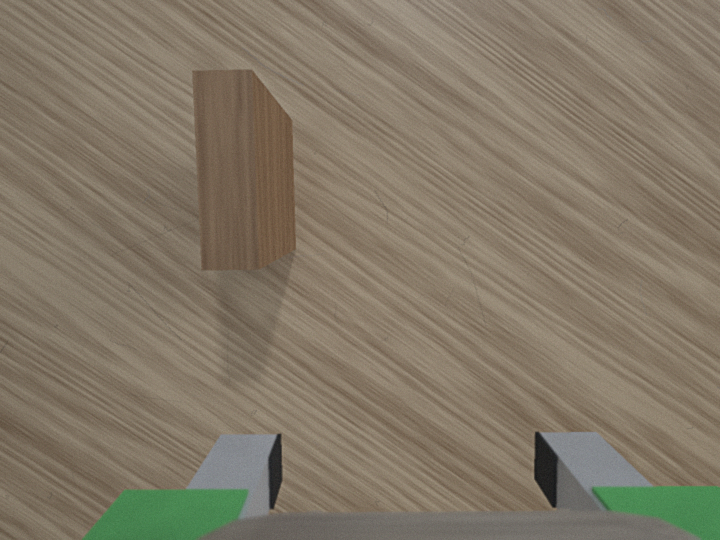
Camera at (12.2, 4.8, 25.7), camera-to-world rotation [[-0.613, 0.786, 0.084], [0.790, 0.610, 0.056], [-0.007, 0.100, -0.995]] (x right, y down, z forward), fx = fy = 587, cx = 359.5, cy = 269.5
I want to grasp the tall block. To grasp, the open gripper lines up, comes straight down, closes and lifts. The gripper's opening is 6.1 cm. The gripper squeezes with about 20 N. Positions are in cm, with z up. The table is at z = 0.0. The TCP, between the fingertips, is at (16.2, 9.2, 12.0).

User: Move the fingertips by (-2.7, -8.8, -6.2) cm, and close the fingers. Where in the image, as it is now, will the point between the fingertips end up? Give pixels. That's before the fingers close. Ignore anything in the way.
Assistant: (237, 160)

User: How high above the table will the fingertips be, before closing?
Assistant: 5.8 cm

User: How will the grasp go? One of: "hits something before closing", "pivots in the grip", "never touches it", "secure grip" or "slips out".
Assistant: secure grip

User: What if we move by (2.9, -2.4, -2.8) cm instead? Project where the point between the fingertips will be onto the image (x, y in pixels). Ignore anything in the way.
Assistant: (273, 442)

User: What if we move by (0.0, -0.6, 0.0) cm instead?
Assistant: (387, 440)
